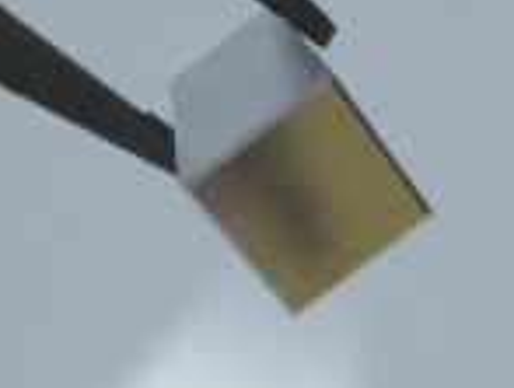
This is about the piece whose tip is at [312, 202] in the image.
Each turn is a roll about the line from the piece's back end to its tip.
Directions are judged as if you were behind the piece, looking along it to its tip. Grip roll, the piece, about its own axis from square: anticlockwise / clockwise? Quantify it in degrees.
19° anticlockwise
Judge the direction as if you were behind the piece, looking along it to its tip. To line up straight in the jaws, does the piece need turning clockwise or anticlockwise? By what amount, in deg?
19° clockwise
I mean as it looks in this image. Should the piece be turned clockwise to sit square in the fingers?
No
